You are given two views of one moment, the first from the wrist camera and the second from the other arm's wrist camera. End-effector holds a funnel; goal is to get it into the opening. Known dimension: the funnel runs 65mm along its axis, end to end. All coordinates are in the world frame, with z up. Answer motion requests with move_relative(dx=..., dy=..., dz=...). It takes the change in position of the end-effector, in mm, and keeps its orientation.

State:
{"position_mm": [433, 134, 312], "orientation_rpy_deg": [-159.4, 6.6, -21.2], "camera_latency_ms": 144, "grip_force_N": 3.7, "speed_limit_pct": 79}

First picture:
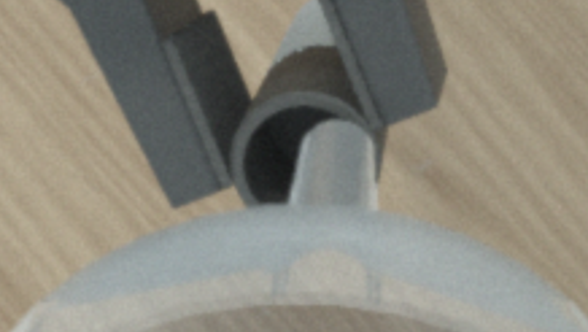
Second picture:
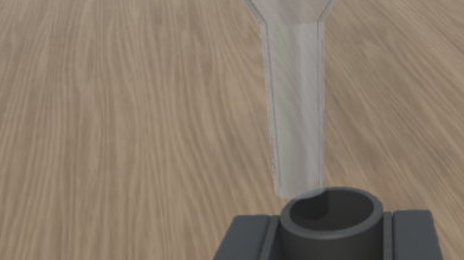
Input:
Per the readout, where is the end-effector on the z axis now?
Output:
312 mm
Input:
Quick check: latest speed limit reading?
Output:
79%
